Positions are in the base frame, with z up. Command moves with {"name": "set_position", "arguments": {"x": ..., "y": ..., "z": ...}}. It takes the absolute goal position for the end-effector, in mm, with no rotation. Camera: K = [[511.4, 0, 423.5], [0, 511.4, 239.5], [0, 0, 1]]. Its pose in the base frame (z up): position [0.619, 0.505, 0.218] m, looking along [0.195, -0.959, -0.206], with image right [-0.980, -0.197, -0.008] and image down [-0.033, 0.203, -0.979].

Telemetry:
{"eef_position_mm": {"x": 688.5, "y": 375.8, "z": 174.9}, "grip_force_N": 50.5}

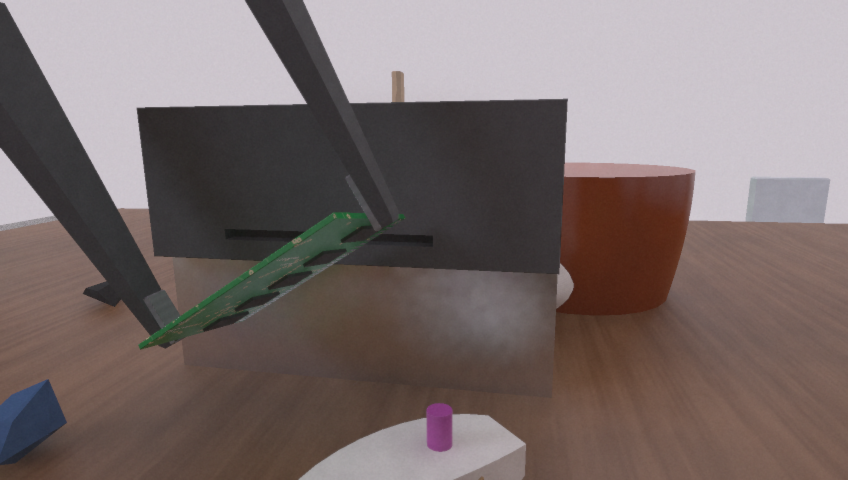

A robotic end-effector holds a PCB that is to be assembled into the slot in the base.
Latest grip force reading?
50.5 N

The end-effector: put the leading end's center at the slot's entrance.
{"name": "set_position", "arguments": {"x": 687.7, "y": 370.8, "z": 185.2}}
